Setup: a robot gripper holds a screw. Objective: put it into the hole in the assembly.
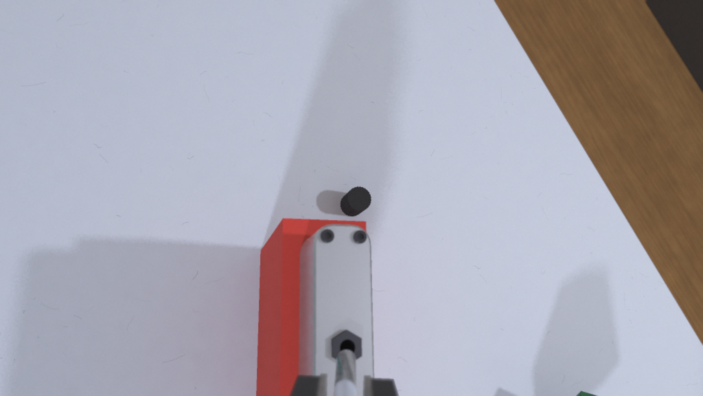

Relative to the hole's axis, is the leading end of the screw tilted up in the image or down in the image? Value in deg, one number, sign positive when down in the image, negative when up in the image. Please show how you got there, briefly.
Leading end at [346, 359]
20 mm back along its center line: [345, 387]
If it were straight, that would be at [365, 365]
The difference has a component of 22.0 px down in the image
At about 3.95 px/mm, that's 22.0 / 3.95 = 5.6 mm
Its back end leans asin(5.6 / 20) = 16° that way, so its leading end points up in the image
Answer: -16
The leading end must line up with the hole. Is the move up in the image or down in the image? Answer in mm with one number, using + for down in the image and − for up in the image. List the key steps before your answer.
Leading end at [346, 359], hole at [347, 347]
Gap along the axis ≈ 40.2 mm
Pushed straight in, it lands at [319, 350]
Its miss has a component of 2.4 px down in the image
Scale that way ≈ 2.68 px/mm
Offset = 2.4 / 2.68 = 0.9 mm
Answer: -0.9
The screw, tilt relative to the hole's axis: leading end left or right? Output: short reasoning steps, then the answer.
Leading end at [346, 359]
20 mm back along its center line: [345, 387]
If it were straight, that would be at [365, 365]
The difference has a component of 18.6 px left
At about 3.58 px/mm, that's 18.6 / 3.58 = 5.2 mm
Its back end leans asin(5.2 / 20) = 15° that way, so its leading end points right
Answer: Right
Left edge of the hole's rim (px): [339, 347]
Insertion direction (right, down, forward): [-0.27, 0.23, 0.94]
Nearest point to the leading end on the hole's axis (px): [380, 355]
